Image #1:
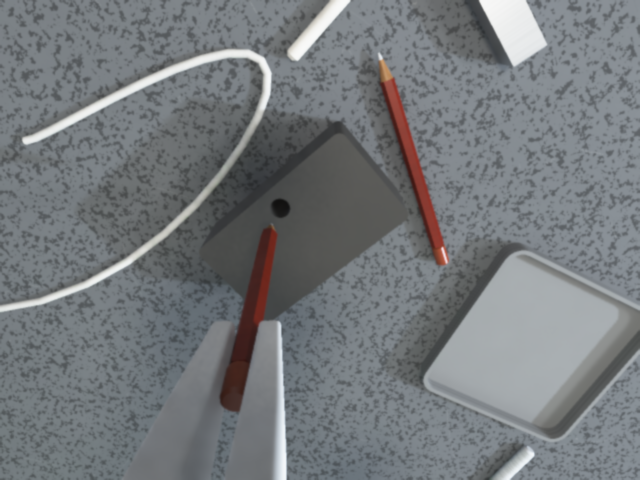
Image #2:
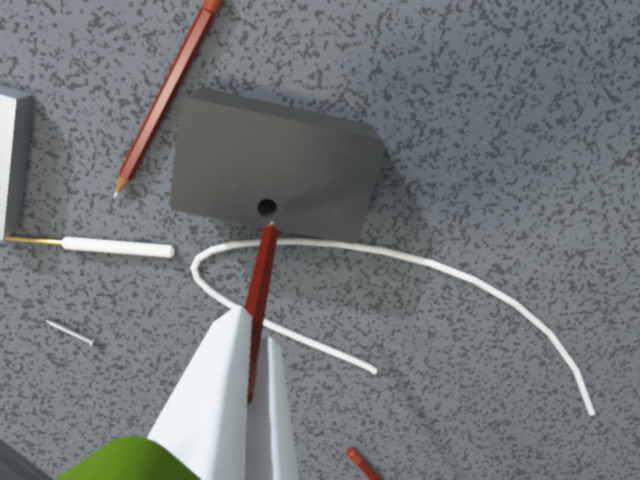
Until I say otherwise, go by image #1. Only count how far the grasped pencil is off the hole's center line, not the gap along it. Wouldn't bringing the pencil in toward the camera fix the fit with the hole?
Yes
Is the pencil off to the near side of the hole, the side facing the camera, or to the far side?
far
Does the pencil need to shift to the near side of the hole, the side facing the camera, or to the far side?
near
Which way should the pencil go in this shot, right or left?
It should go right.
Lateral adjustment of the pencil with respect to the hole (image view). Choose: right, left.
Right
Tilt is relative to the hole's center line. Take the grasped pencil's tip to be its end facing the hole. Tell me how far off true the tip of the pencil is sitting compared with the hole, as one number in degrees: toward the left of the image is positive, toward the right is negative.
2°
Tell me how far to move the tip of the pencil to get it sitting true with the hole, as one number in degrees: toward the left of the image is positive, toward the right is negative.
-2°
